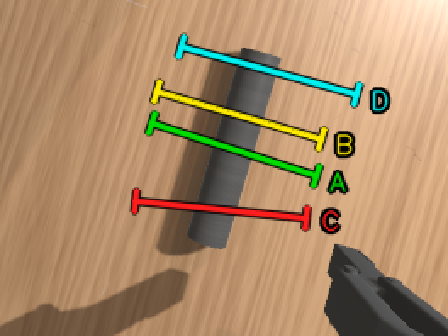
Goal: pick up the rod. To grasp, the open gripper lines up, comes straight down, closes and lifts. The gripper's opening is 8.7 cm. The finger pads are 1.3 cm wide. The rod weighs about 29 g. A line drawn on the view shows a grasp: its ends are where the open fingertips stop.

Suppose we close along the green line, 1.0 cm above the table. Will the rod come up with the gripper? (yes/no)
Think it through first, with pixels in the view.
Open fingertips: [151, 123] and [316, 175]
Way in: clear.
The fingers overlap it by 1.0 cm from their tips.
Width at the pads: 1.9 cm
Once gripped, the pads press on it about 5° from head-on.
Weight: about 29 g
Center of mass: [233, 146], 0.1 cm horizontally from the middle of where it's gripped
The pads can hold that.
Answer: yes
